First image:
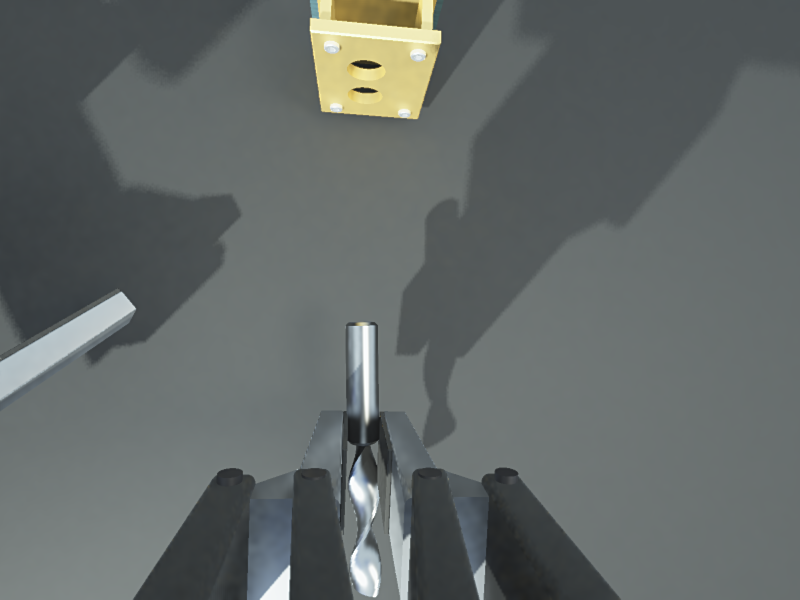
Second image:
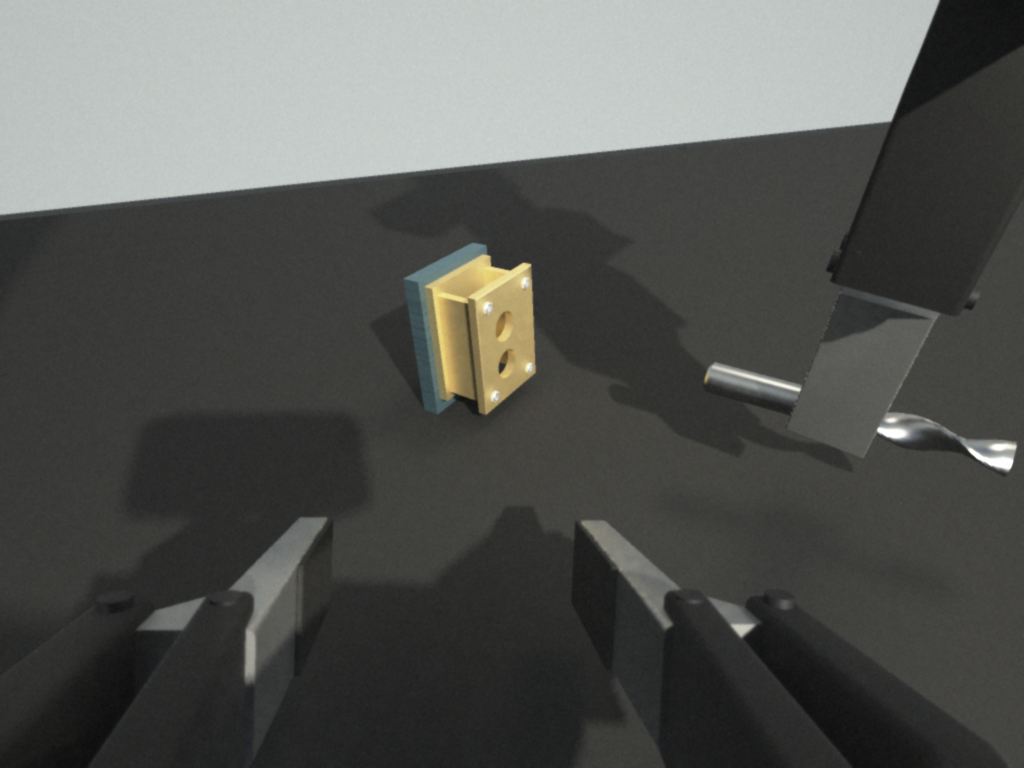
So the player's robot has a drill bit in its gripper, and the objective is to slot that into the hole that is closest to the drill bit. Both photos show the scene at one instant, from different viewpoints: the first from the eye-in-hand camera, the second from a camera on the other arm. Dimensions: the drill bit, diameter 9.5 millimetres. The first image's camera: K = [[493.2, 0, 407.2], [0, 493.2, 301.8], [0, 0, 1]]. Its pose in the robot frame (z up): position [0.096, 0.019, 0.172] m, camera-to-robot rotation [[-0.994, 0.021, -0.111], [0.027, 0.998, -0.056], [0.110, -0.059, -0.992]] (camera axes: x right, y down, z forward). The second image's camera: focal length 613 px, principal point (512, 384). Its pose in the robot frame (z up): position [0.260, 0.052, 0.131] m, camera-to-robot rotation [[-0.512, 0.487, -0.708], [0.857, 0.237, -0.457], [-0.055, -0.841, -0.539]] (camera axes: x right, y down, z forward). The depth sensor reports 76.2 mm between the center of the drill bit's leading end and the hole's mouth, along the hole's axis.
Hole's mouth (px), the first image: (366, 70)
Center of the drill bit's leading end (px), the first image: (361, 322)
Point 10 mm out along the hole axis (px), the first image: (365, 102)
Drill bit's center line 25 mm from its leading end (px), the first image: (362, 407)
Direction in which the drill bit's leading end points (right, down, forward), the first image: [-0.02, -1.00, 0.01]
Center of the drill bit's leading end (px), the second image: (707, 376)
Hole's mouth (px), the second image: (504, 326)
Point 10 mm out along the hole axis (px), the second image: (527, 332)
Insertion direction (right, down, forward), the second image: [-0.83, -0.27, 0.50]
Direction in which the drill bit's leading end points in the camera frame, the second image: [-0.86, -0.28, 0.44]
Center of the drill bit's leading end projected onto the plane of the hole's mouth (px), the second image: (506, 323)
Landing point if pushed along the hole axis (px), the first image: (371, 70)

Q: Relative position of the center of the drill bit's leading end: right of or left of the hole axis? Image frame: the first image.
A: Right

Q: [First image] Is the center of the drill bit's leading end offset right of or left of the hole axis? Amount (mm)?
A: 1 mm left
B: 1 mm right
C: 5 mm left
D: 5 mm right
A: B

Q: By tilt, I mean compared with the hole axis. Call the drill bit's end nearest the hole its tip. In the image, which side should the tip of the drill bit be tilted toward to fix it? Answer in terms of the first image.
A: Right

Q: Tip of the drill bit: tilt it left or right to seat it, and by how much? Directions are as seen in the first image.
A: Right by 3°

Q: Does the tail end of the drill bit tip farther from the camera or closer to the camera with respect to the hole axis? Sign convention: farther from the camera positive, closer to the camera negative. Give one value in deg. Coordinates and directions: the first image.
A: 3

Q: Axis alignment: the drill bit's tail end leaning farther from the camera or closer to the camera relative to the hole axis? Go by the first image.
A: Farther

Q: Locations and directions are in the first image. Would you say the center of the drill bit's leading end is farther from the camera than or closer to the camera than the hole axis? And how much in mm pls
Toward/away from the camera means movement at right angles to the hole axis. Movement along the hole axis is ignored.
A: 1 mm closer
